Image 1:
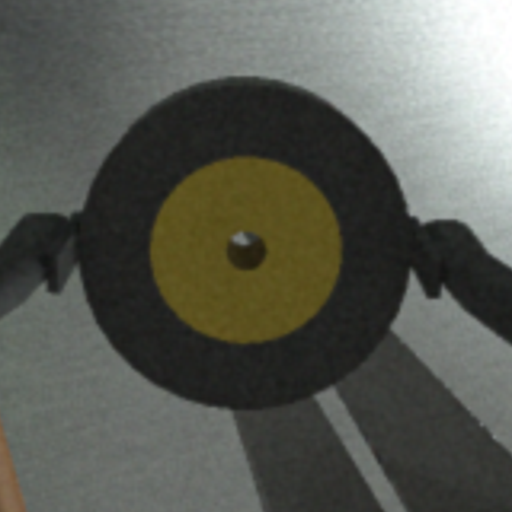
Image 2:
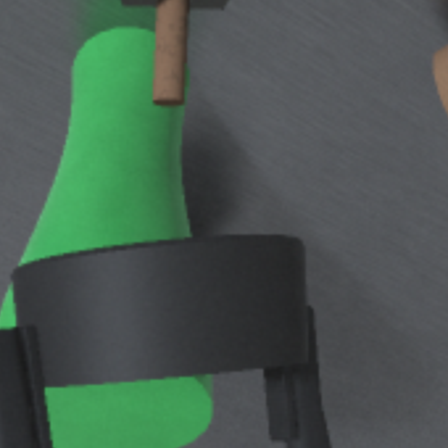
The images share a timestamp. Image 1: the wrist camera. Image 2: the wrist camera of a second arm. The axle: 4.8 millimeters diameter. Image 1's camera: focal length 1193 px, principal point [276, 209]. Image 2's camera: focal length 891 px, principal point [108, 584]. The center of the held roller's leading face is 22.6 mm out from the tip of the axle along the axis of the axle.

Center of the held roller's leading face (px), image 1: [244, 226]
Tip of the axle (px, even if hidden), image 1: [210, 193]
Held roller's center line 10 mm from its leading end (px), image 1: [245, 240]
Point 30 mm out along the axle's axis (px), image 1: [231, 213]
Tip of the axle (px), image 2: [168, 102]
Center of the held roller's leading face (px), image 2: [155, 256]
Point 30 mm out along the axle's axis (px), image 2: [158, 308]
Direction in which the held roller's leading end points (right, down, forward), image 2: [-0.09, -0.96, -0.25]
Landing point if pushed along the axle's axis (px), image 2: [163, 95]
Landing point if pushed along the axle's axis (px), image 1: [227, 210]
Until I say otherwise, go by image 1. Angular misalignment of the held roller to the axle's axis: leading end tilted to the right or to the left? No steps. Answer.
Right
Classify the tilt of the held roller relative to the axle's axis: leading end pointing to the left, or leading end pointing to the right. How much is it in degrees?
6.2° right
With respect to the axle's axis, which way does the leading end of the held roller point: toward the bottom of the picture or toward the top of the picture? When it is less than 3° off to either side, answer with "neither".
Up
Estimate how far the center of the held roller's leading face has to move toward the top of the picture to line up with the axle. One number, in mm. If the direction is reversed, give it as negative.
2.9
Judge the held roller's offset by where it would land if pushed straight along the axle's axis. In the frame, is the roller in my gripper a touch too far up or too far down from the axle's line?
down
